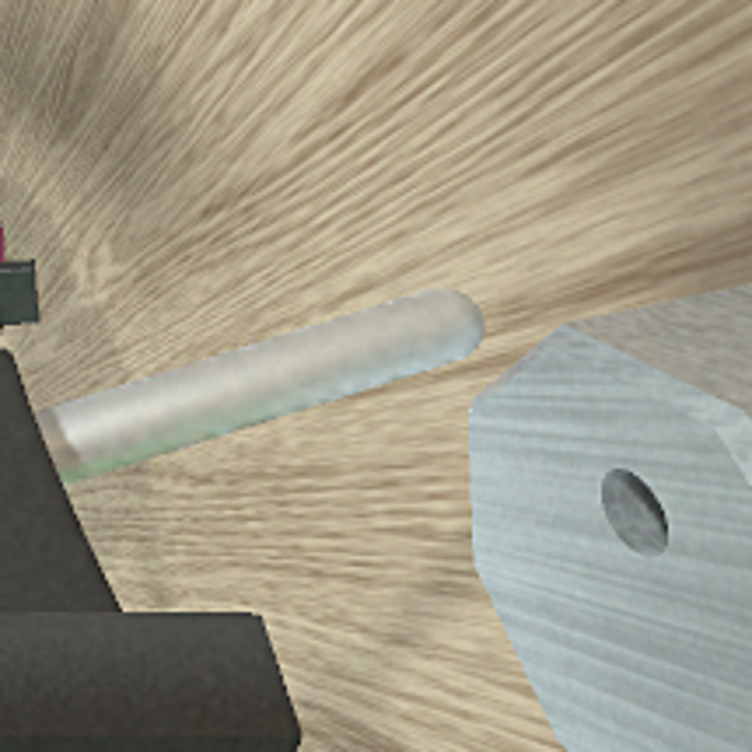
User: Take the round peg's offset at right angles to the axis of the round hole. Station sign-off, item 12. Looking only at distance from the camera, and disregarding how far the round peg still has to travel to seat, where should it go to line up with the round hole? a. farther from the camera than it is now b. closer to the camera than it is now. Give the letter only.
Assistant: b

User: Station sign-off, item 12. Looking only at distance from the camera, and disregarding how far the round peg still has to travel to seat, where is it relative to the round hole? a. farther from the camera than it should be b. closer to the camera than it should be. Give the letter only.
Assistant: a

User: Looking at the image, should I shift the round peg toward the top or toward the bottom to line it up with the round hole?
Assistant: Shift it toward the bottom of the image.

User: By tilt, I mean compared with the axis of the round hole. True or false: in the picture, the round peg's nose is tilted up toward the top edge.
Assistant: True
